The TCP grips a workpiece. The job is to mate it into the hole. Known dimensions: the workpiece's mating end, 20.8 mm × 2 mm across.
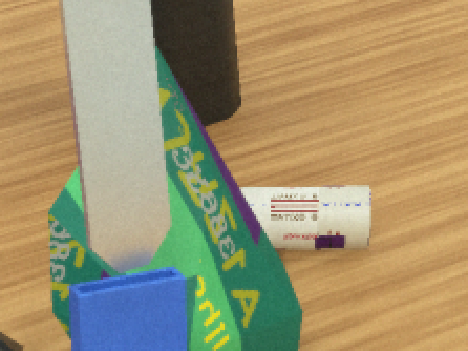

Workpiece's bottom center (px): (133, 268)
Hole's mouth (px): (126, 280)
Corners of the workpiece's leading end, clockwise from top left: (117, 272), (147, 263), (149, 264), (119, 273)
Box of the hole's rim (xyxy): [76, 268, 177, 292]
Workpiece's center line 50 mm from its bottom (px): (111, 59)
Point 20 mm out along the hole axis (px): (124, 198)
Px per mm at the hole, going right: 4.4
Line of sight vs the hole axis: 66 degrees
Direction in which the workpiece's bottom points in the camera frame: [0.17, 0.89, 0.43]
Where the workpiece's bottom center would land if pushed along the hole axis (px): (133, 269)
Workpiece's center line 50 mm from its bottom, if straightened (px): (127, 58)
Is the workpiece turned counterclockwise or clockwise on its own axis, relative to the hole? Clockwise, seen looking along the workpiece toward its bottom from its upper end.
Counterclockwise
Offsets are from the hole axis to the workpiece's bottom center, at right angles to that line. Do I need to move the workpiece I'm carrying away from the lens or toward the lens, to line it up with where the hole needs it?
I need to move it toward the lens.
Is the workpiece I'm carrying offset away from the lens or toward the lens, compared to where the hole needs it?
It's offset away from the lens.
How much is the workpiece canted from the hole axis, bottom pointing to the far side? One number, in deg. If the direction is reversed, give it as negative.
0
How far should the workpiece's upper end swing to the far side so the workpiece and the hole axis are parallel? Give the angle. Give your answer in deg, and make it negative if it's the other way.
0
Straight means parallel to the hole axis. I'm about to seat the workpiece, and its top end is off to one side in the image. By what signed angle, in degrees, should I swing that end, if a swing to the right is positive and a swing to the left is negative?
4°
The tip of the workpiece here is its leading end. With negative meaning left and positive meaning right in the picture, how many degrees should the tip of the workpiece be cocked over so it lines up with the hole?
-4°
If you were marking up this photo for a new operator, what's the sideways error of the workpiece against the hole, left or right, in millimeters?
Right, 1.5 mm
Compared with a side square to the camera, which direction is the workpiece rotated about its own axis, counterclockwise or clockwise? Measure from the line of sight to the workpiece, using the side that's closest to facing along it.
Counterclockwise
